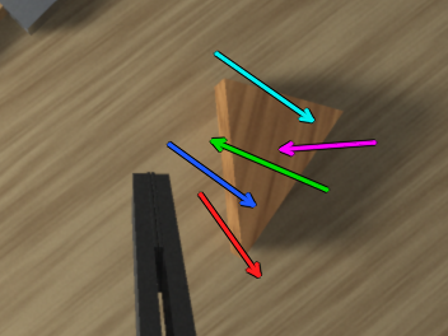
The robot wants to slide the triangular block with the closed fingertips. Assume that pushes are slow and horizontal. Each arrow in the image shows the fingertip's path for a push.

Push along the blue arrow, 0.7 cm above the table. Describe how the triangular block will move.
It slides, and turns counterclockwise by about 25° (seen from above).
